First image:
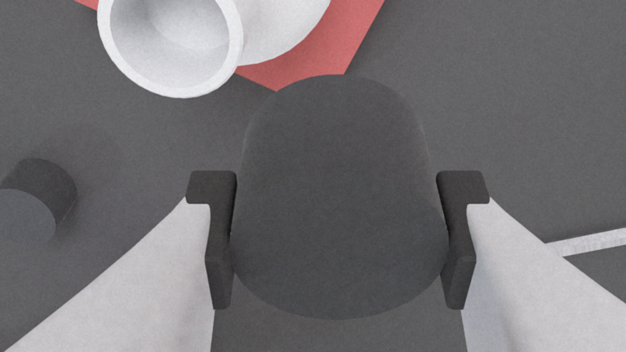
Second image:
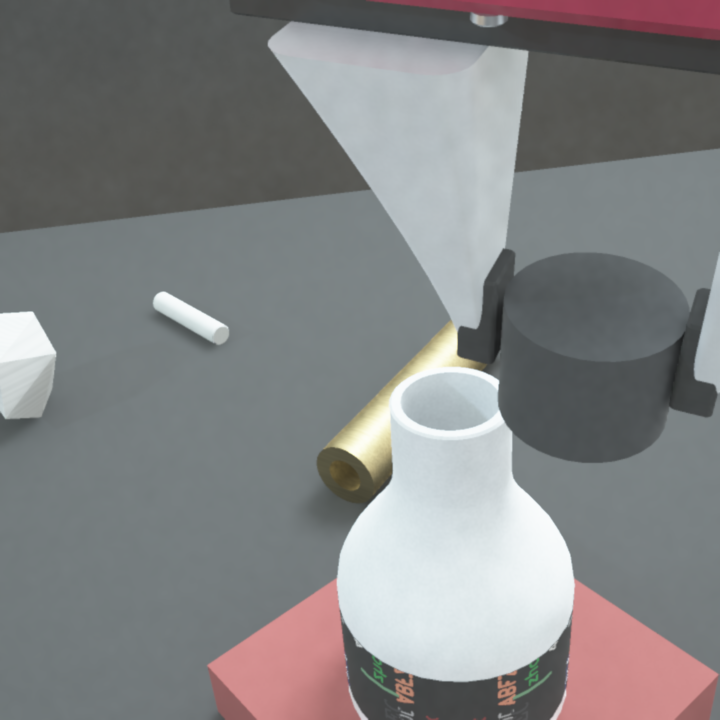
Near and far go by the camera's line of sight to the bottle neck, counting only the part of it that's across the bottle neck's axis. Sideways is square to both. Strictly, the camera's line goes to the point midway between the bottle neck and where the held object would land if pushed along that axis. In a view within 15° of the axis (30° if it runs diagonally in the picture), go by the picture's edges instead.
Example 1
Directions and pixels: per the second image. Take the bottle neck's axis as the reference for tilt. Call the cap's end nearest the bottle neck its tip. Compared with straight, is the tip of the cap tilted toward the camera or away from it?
The tip is tilted 6.9° away from the camera.

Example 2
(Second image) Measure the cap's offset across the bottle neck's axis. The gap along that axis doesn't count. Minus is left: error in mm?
25.7 mm

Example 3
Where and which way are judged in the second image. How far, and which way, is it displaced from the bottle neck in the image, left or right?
25.7 mm right

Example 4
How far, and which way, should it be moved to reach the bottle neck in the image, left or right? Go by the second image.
25.7 mm left

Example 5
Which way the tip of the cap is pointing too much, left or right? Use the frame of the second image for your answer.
It points too much to the left.

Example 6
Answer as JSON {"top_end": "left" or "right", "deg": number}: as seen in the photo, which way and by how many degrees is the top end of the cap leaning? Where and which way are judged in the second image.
{"top_end": "right", "deg": 2.3}

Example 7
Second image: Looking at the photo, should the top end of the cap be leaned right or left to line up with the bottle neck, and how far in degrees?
Left, 2.3°

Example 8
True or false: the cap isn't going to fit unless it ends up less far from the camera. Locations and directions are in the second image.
False
